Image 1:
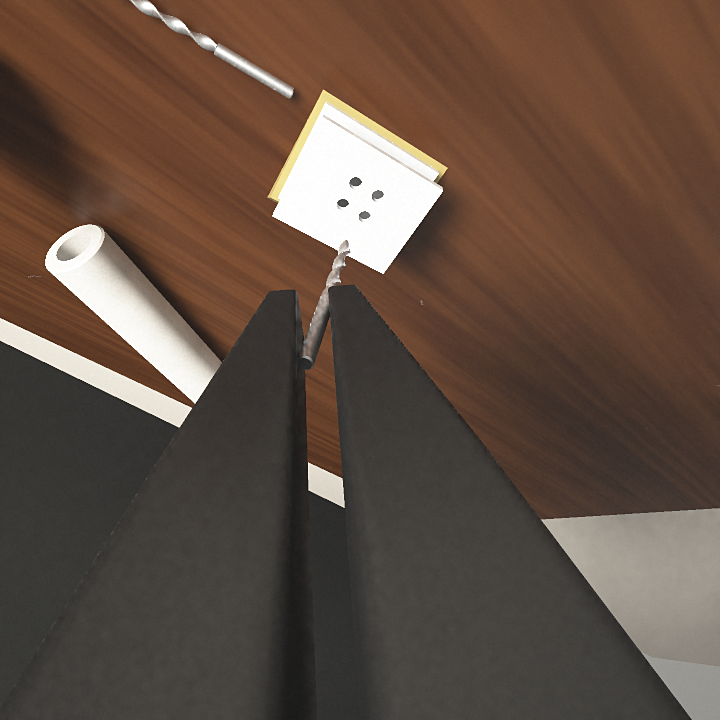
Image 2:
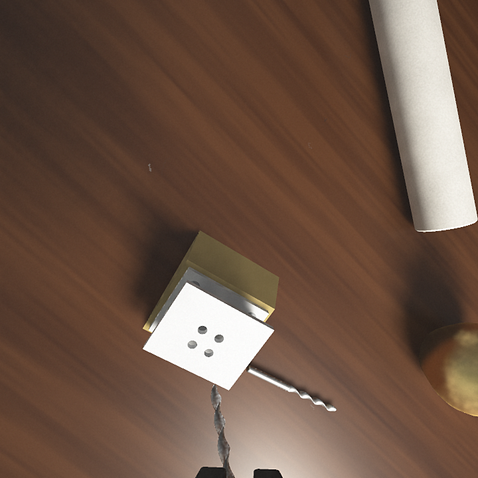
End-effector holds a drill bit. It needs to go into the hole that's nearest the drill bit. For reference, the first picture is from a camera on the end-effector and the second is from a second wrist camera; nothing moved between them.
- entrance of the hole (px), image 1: (342, 204)
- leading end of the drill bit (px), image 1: (346, 245)
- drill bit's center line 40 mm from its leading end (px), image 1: (315, 334)
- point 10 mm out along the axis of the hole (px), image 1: (341, 220)
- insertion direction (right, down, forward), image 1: [0.02, -0.66, 0.75]
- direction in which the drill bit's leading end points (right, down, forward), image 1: [0.13, -0.59, 0.80]
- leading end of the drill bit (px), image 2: (214, 388)
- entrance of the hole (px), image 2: (219, 338)
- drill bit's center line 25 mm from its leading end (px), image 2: (227, 470)
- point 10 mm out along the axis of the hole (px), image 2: (219, 355)
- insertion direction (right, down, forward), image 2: [-0.08, -0.30, 0.95]
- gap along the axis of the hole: 25 mm
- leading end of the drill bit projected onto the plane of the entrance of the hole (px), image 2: (213, 340)
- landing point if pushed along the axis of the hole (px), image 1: (349, 202)
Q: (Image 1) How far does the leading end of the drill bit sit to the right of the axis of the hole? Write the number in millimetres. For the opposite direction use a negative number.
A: 2
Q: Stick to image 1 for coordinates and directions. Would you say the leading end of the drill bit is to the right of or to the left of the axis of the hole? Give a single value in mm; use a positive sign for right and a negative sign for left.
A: 2
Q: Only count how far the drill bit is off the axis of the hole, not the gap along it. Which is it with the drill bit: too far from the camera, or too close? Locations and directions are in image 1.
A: Too close to the camera, 1 mm.
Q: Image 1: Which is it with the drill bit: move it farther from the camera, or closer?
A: Move it farther from the camera, 1 mm.
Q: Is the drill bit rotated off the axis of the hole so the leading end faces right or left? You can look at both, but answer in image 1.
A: right
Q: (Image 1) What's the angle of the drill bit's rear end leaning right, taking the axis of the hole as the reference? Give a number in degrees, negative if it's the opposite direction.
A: -7
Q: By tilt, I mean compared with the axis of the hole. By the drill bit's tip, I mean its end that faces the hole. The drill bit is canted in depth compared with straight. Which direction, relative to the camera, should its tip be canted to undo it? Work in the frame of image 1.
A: Toward the camera
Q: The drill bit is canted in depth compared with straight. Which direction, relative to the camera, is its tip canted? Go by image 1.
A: Away from the camera
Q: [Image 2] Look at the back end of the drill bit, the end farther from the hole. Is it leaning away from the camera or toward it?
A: Away
